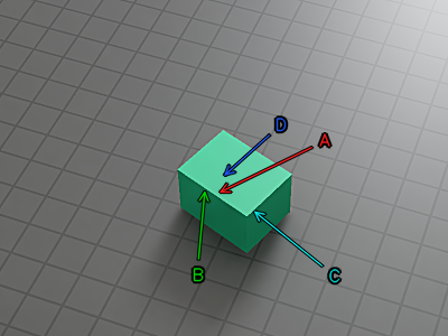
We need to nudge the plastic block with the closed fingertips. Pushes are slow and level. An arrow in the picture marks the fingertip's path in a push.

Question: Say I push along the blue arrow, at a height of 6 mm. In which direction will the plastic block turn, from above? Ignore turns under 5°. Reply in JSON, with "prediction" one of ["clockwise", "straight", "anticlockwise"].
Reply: {"prediction": "anticlockwise"}
